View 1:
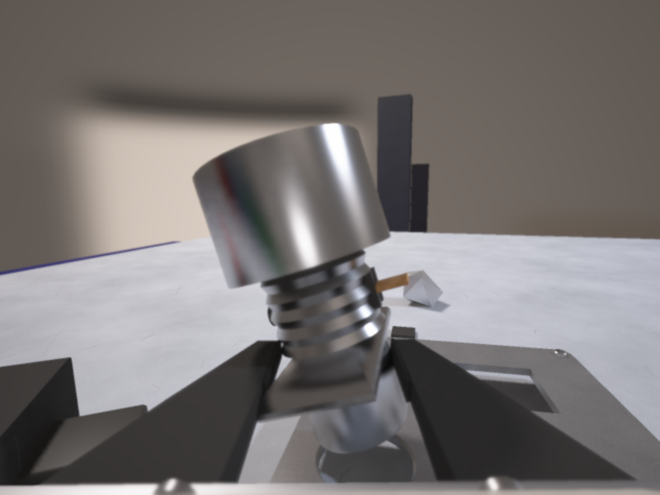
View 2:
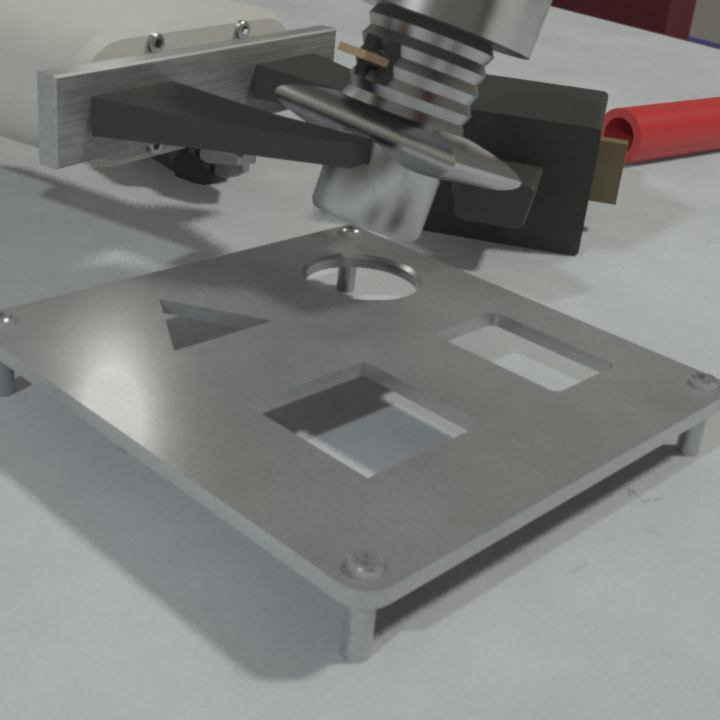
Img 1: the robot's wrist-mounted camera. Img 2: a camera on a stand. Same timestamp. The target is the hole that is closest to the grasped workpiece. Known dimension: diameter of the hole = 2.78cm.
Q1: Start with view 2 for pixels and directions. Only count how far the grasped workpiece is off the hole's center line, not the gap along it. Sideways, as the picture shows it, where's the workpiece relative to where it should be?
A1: Too far left
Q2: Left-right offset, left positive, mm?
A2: 1 mm
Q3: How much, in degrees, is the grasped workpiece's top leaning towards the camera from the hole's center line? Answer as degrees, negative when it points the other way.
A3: -12
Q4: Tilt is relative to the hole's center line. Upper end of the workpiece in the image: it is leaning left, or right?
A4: right
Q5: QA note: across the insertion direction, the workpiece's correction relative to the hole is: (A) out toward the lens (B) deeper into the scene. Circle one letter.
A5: A
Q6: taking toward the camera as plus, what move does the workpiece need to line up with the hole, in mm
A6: +2 mm
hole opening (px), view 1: (365, 458)
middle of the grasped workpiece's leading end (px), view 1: (362, 421)
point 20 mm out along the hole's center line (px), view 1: (365, 395)
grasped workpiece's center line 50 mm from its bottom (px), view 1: (308, 253)
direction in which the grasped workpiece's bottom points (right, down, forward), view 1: [0.30, 0.95, 0.04]
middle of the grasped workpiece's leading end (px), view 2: (364, 221)
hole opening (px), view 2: (362, 275)
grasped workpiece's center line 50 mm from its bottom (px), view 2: (438, 16)
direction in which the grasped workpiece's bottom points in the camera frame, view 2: [-0.34, 0.91, 0.24]
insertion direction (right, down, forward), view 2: [-0.10, 0.89, 0.44]
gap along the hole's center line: 13 mm
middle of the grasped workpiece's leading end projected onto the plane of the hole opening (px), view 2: (358, 272)
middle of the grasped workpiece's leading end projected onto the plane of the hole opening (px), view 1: (361, 462)
